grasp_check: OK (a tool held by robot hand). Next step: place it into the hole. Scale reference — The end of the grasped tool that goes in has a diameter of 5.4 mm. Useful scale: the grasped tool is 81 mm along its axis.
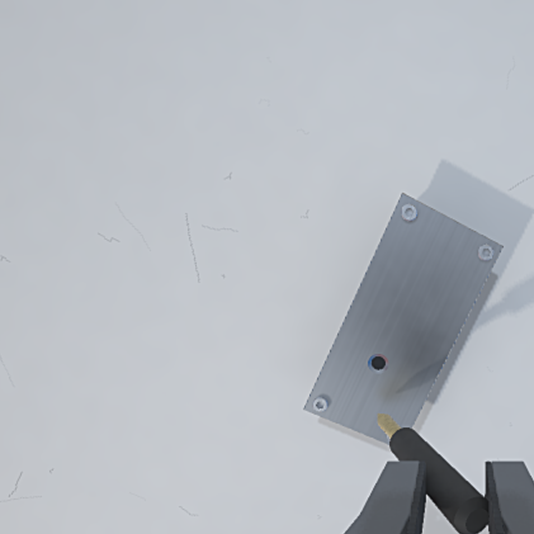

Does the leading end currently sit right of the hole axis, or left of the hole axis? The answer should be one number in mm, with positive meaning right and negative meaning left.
4.4

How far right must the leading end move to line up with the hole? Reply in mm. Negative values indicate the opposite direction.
-4.4

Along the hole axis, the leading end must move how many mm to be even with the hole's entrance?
Can't tell exactly from nearly end-on: about 2 to 22 mm. A side view would settle it.

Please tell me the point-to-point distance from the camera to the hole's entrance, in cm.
18.5 cm

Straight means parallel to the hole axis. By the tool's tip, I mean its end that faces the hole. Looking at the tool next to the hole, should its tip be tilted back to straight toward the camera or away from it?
Its tip should be tilted back toward the camera.

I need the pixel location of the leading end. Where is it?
(378, 414)

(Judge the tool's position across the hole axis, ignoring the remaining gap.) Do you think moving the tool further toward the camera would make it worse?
No

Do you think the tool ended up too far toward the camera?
No

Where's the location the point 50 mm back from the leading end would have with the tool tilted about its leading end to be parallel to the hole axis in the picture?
(366, 475)

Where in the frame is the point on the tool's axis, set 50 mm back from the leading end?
(426, 466)

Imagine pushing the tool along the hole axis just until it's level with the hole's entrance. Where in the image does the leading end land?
(379, 406)

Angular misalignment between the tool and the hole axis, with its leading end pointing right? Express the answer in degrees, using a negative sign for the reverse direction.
-20

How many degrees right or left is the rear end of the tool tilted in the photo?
20° right.

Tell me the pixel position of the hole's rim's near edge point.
(379, 356)

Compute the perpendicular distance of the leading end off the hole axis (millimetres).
18.3 mm
